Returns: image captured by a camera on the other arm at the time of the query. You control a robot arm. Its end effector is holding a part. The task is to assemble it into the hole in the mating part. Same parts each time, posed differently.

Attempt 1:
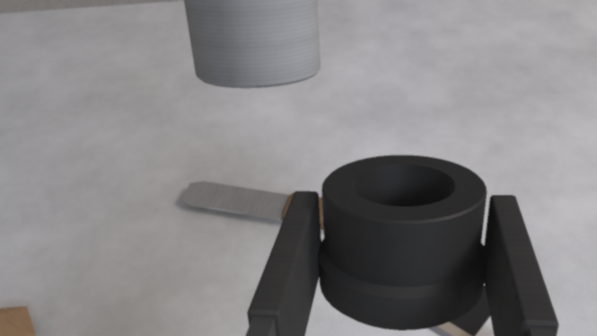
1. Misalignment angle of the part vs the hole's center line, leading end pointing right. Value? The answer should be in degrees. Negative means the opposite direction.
0
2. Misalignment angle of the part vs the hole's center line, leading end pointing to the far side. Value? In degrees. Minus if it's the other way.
0
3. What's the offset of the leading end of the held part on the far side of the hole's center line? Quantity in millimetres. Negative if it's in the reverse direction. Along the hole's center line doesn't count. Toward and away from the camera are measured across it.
-8
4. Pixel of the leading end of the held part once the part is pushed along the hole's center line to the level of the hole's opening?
(272,206)
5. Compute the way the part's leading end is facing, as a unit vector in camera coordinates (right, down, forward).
[0.02, 0.85, 0.52]

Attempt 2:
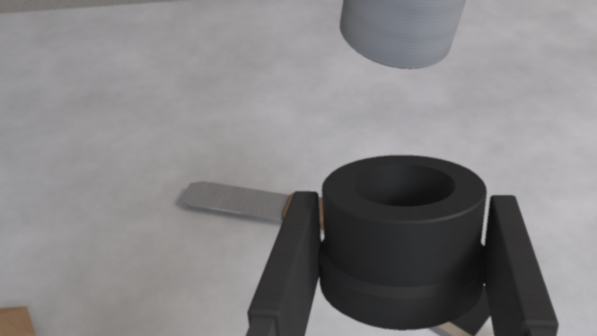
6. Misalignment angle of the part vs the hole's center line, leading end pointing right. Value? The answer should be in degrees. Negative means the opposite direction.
-12
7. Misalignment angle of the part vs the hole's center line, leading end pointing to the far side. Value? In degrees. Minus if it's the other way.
+21
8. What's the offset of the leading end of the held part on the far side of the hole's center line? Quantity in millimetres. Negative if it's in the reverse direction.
+3
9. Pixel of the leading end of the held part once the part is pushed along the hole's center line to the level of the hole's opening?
(392,178)
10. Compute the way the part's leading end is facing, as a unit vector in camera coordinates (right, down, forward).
[-0.16, 0.60, 0.79]

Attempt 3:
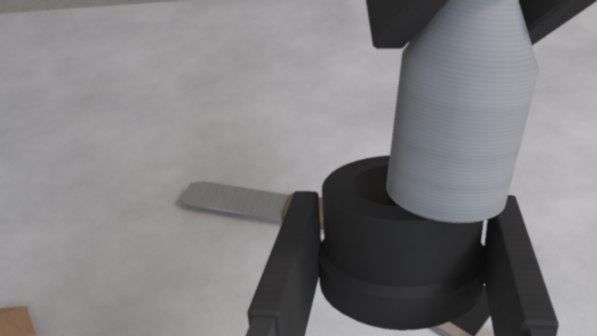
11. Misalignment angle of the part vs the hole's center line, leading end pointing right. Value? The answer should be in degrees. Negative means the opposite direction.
-6
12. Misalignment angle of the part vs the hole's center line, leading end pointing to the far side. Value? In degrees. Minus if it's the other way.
+1
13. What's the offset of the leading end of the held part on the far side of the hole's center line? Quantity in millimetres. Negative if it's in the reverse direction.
-16
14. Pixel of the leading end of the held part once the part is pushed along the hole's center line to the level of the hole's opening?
(443,222)
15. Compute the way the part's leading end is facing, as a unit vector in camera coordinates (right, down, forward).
[-0.08, 0.84, 0.54]

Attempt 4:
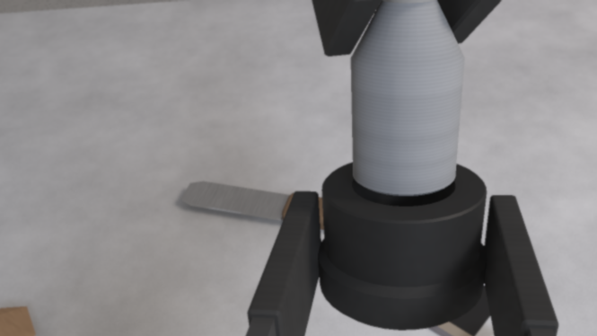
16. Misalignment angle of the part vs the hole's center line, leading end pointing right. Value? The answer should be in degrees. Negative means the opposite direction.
0
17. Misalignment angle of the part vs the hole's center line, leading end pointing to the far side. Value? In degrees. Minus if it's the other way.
0
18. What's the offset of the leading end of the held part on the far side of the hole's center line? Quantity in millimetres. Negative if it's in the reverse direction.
0
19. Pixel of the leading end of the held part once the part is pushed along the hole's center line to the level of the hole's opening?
(403,183)
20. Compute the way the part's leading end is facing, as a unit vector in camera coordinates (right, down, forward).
[0.02, 0.85, 0.52]

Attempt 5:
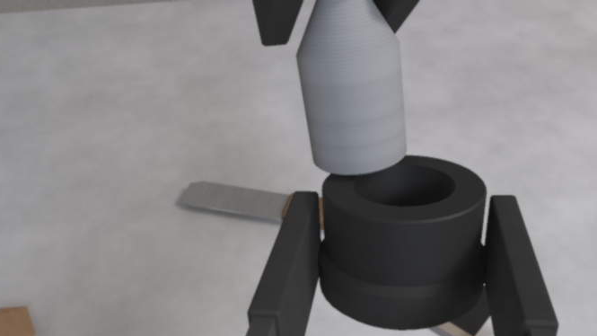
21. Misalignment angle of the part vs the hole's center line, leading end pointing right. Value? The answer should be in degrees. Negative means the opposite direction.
+5
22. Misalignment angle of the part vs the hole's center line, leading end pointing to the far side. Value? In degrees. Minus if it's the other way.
+2
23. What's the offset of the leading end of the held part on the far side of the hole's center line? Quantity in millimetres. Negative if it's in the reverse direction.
+11
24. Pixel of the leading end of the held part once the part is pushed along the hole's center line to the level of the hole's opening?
(360,163)
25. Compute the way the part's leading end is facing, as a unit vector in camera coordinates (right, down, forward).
[0.11, 0.83, 0.54]

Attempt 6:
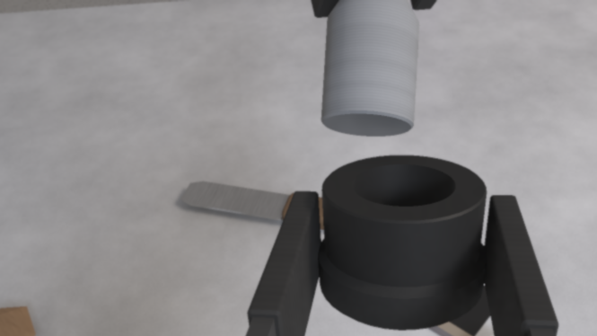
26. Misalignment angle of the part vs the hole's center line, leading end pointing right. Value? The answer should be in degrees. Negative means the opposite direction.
-3
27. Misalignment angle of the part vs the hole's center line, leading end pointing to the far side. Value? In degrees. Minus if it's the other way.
-33
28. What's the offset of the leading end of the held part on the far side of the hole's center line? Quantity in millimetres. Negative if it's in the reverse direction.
+16
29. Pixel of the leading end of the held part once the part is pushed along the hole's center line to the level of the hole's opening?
(367,154)
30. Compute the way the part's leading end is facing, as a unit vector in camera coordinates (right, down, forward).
[-0.06, 1.00, -0.02]

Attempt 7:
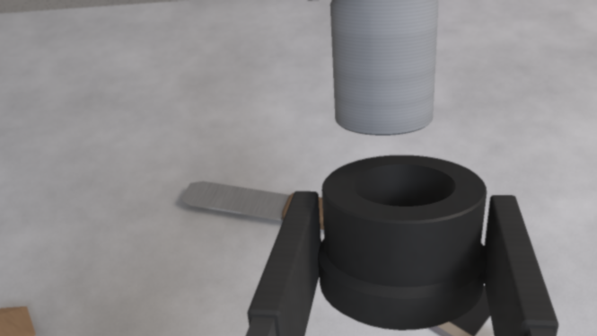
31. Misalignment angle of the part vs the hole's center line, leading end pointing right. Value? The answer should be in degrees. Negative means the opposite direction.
0
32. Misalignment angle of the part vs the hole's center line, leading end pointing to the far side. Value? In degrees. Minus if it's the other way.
+1
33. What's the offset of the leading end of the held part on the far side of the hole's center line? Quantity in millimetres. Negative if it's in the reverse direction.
+11
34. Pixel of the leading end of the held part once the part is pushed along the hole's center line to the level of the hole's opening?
(383,163)
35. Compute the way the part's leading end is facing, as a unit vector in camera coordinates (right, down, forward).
[0.03, 0.85, 0.53]

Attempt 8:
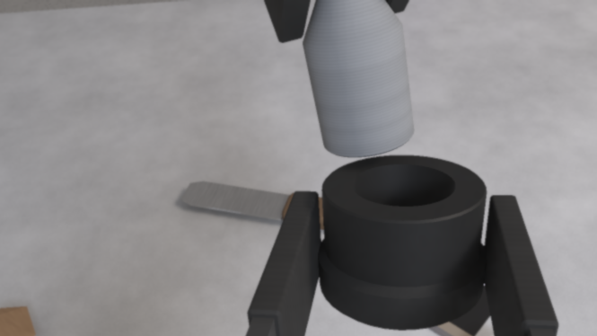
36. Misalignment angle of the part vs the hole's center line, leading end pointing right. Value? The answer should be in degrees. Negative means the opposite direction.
+8
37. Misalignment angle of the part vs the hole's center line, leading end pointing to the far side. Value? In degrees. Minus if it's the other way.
+4
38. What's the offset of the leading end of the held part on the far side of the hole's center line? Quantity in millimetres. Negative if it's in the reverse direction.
+16
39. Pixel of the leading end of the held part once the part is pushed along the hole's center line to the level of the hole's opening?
(368,154)
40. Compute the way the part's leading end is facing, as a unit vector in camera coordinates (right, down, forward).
[0.16, 0.81, 0.56]
